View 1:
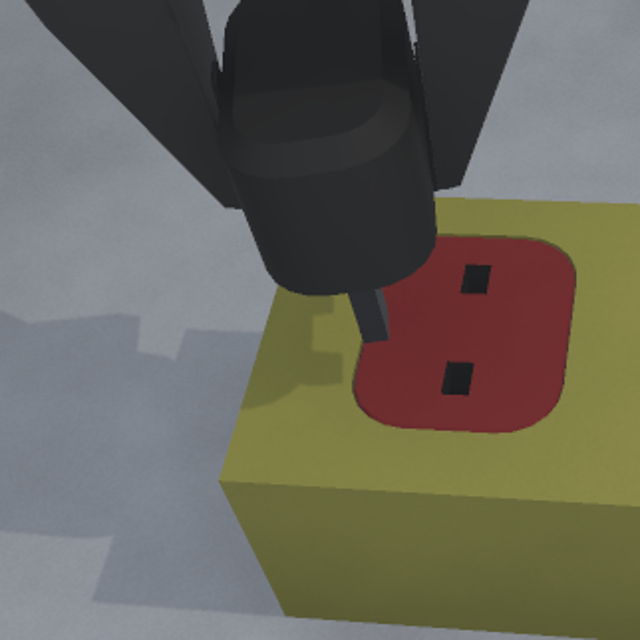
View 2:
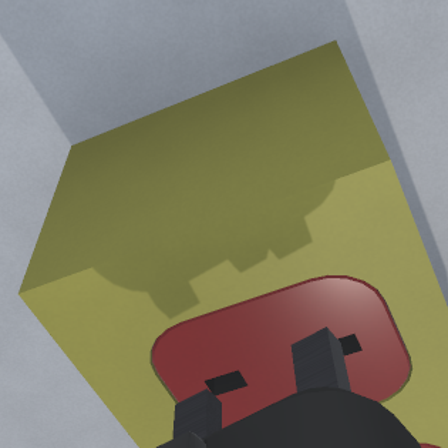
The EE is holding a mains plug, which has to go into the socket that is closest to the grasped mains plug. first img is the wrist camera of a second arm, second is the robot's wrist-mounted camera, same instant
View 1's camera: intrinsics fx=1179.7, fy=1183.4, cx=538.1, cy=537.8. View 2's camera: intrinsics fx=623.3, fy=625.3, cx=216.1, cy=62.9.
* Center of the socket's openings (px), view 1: [467, 327]
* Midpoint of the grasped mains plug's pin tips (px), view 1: [374, 278]
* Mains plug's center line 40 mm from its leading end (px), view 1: [311, 61]
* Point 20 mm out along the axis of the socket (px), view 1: [453, 238]
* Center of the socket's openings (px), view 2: [282, 365]
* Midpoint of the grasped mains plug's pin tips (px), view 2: [255, 371]
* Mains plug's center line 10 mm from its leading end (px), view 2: [259, 432]
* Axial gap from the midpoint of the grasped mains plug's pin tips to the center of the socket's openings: 11.0 mm
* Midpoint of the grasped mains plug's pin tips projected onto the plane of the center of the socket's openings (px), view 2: [251, 315]
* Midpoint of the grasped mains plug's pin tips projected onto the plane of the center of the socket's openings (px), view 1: [385, 324]

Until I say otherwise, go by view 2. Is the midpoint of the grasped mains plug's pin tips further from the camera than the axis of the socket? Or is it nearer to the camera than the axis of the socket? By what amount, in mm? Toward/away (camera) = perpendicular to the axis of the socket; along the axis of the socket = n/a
Nearer, 13.1 mm

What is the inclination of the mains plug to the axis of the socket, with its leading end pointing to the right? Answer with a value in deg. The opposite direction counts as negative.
1

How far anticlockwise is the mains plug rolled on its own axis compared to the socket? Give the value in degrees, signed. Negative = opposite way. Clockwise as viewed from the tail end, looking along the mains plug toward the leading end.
12

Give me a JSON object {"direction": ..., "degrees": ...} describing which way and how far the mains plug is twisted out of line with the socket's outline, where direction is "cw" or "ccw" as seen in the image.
{"direction": "ccw", "degrees": 12}

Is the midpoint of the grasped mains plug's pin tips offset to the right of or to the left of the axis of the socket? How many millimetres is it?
Left, 4.5 mm

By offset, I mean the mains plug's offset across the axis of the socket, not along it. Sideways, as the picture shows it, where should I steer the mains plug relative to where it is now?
Further right

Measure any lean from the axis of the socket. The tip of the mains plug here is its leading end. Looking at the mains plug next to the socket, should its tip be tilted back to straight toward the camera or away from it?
Its tip should be tilted back toward the camera.

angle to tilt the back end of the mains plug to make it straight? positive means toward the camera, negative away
-2°

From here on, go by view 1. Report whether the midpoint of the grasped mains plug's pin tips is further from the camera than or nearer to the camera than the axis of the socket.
Further

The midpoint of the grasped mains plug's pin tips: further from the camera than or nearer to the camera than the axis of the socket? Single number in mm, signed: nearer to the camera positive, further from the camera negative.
-3.9
